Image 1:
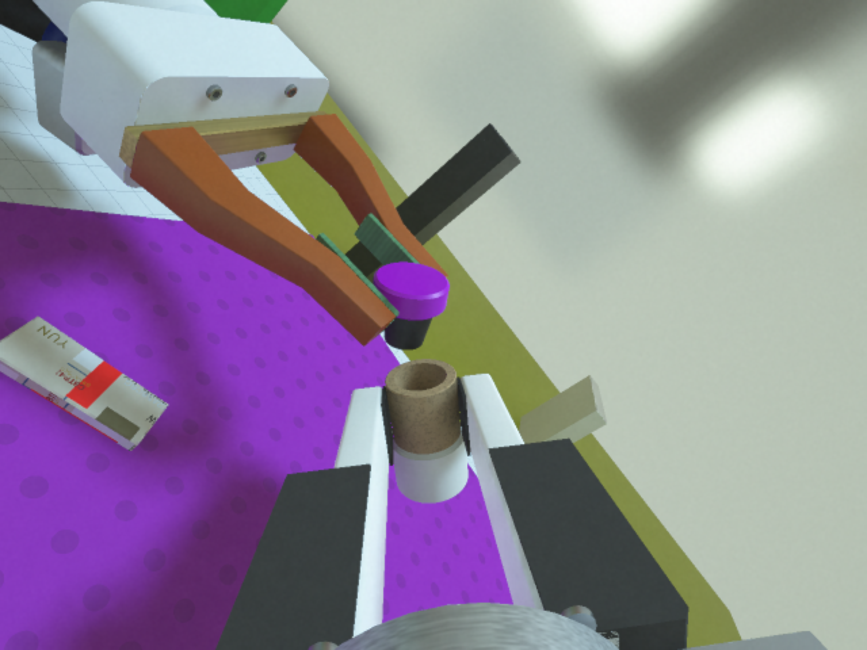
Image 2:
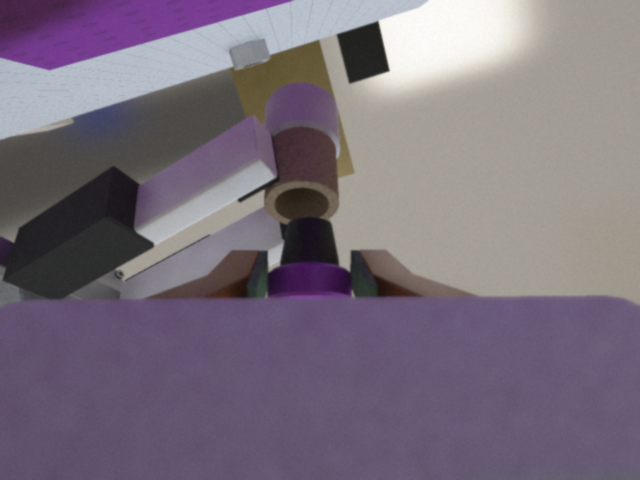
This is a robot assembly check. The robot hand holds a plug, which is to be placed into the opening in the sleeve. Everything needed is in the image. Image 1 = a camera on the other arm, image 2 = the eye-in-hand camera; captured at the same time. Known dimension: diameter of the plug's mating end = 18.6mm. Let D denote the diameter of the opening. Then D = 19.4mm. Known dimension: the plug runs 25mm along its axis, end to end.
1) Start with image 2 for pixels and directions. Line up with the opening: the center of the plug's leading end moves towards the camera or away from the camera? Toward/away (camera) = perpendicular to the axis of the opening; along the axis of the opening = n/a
away

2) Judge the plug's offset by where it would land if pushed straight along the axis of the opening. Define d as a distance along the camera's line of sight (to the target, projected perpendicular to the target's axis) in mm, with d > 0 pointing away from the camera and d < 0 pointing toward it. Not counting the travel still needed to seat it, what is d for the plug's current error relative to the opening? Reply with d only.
-6.8

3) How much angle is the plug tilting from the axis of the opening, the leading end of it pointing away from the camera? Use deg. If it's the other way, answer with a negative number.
-15

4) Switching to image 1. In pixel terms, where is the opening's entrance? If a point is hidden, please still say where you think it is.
[420, 376]

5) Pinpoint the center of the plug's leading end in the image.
[403, 338]

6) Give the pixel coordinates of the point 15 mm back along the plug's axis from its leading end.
[408, 303]

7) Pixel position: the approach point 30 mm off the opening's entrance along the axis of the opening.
[411, 301]

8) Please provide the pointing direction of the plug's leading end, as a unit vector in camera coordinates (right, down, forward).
[-0.15, 0.84, 0.53]

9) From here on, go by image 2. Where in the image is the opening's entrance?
[301, 205]

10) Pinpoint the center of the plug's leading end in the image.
[309, 225]

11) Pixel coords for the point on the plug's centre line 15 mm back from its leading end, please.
[309, 270]

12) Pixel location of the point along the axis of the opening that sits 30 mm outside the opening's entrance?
[301, 280]

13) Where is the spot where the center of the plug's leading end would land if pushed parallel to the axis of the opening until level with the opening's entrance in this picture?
[309, 193]

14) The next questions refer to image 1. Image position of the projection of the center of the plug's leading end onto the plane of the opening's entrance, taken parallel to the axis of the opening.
[407, 369]
